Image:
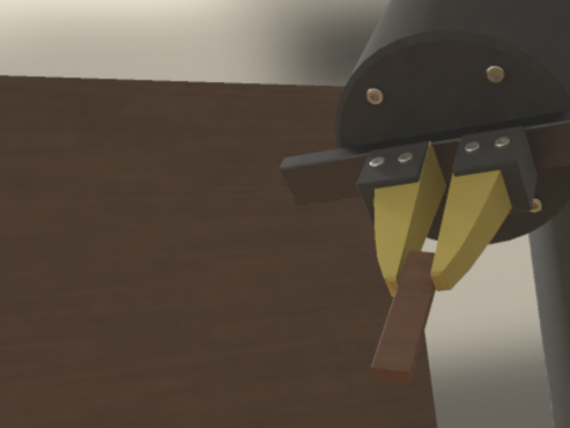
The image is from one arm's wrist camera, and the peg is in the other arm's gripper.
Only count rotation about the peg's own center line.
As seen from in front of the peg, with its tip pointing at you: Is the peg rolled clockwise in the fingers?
yes

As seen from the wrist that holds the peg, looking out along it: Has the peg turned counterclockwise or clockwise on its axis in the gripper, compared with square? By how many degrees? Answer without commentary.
16° counterclockwise

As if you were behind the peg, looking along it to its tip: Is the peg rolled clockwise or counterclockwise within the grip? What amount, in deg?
16° counterclockwise
